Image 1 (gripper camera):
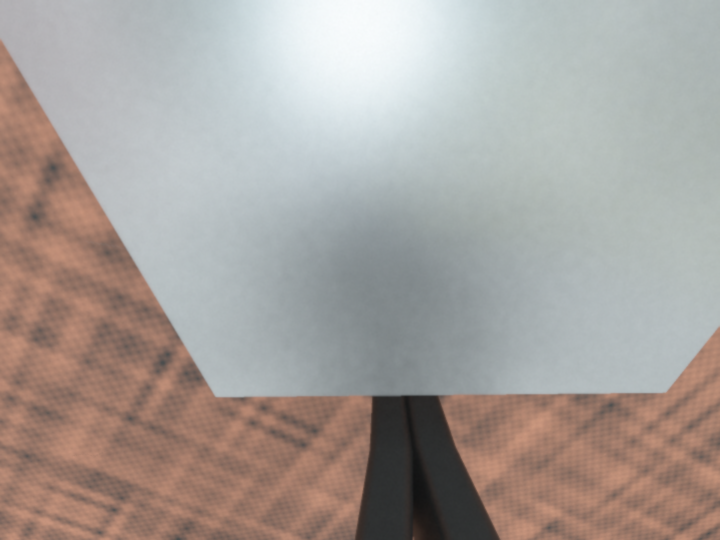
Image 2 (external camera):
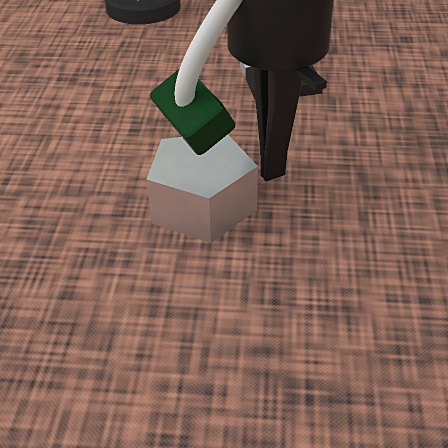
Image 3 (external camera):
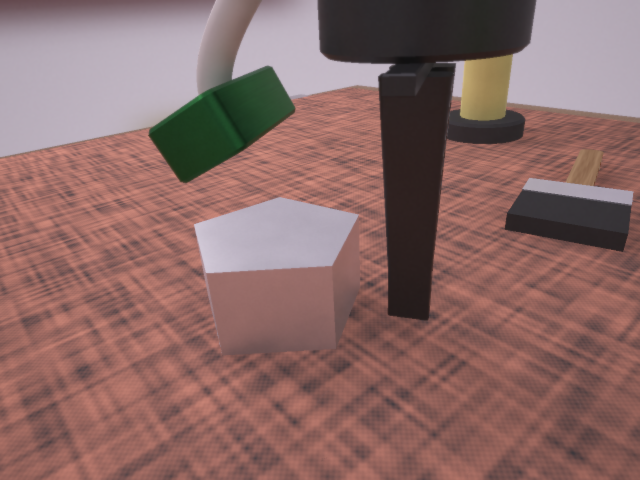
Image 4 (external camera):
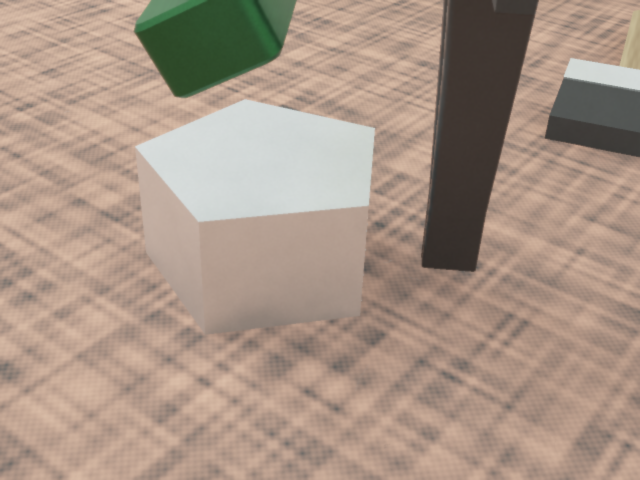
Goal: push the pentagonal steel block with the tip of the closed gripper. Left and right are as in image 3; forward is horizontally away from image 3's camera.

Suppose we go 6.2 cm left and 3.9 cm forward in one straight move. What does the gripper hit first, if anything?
The pentagonal steel block
